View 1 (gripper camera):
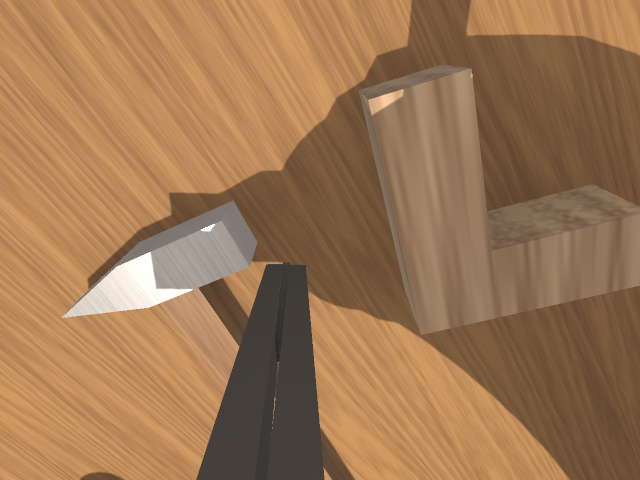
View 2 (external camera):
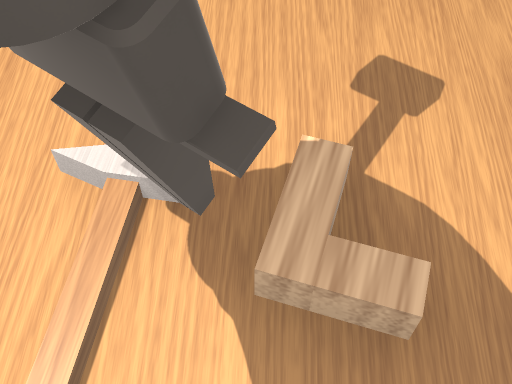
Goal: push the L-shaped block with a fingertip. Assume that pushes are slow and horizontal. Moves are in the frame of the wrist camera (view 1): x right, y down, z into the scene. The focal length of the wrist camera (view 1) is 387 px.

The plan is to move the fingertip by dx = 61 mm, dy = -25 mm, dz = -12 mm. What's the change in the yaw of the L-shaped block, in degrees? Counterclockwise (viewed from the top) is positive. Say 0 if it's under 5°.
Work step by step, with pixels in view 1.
The push goes from (286, 273) to (460, 204).
In view 1, it goes mostly right.
The center of mass is at (474, 222). Projected to the push's height, it's at (479, 228).
The push's line passes above the center of mass.
Pushing right, above the center of mass, turns it clockwise.
Answer: -18

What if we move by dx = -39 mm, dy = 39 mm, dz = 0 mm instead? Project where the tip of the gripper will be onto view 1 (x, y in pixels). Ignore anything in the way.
(184, 376)

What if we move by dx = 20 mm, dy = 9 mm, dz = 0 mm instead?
(340, 297)

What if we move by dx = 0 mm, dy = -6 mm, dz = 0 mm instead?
(286, 257)
